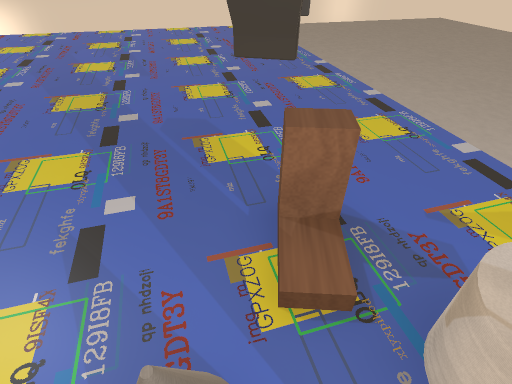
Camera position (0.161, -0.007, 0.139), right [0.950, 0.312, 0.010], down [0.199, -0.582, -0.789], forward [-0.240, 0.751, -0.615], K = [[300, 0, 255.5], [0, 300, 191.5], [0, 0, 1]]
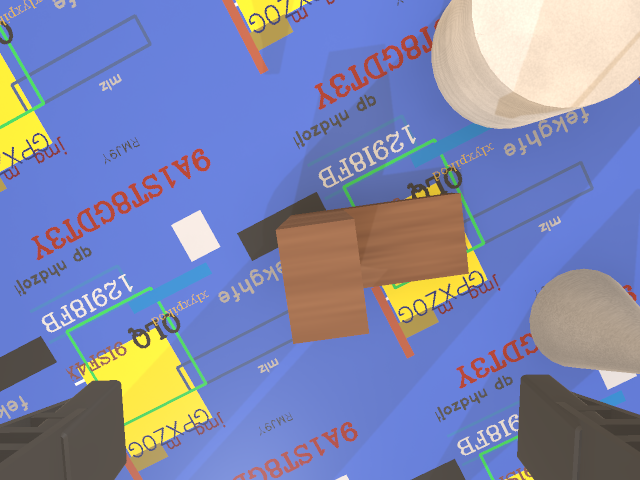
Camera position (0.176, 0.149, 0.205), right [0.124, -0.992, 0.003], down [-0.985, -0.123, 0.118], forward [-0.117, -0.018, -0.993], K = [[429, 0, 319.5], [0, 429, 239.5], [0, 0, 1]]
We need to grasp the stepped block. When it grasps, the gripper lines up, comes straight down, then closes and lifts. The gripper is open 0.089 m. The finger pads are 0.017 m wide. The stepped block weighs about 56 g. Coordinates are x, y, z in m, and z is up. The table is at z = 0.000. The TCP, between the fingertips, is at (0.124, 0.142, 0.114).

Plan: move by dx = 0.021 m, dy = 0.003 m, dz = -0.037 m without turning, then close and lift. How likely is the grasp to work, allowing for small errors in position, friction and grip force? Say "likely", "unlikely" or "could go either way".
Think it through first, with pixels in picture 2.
Open fingertips: (173, 292) and (465, 288)
Their height above the table: 0.077 m
Way in: clear.
Between the pads: nothing. They close 0.003 m short of it.
Answer: unlikely

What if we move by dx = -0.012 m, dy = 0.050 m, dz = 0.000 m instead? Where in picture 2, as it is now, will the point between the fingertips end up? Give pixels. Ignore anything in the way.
(97, 445)

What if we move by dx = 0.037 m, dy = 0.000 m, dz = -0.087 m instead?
(331, 225)

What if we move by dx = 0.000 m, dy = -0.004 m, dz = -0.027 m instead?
(334, 370)
